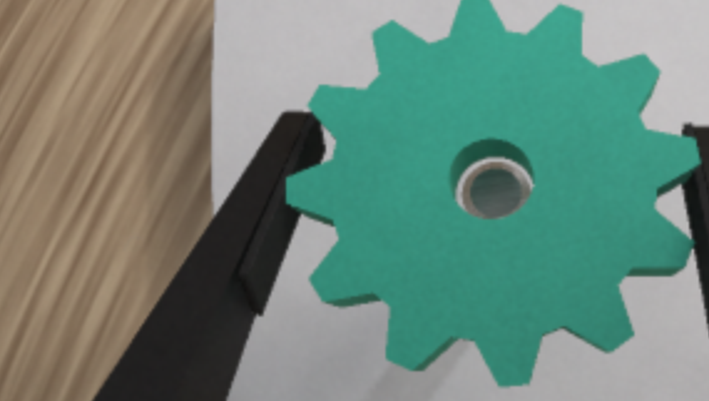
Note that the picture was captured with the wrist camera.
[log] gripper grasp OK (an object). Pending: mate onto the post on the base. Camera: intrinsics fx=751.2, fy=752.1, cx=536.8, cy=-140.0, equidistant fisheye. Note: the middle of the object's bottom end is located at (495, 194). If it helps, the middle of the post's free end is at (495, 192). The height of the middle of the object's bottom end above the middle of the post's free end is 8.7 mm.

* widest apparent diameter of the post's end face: 52 px
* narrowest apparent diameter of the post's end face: 49 px
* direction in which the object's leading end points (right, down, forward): [0.01, 0.62, 0.79]
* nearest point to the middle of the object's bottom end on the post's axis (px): (492, 179)
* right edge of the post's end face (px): (521, 192)
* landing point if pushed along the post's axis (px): (498, 206)

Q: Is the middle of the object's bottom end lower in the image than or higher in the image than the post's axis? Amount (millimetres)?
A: 2.3 mm lower

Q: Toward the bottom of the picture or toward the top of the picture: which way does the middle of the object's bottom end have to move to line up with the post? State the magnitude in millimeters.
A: 2.3 mm up
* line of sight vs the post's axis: 13 deg
